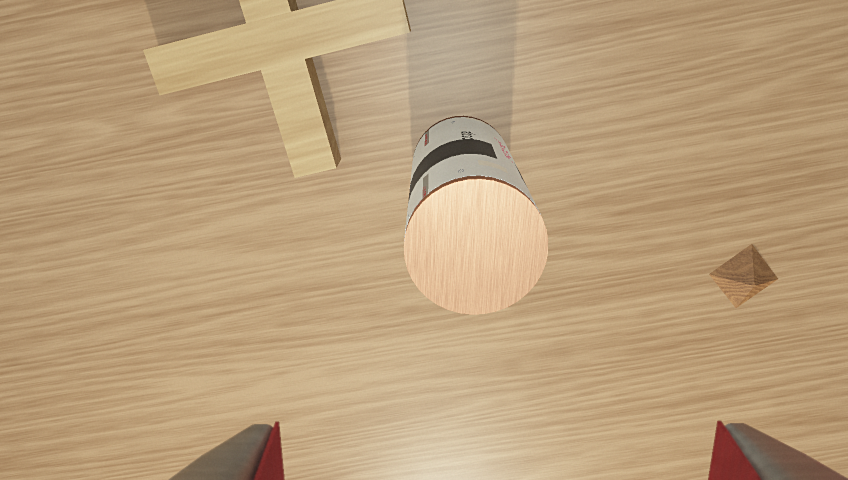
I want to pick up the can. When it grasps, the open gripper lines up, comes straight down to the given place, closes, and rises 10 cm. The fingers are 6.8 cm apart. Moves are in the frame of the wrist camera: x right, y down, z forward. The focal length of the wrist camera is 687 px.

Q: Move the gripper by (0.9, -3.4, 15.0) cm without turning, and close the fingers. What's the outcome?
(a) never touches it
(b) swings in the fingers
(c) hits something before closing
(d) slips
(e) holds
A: e
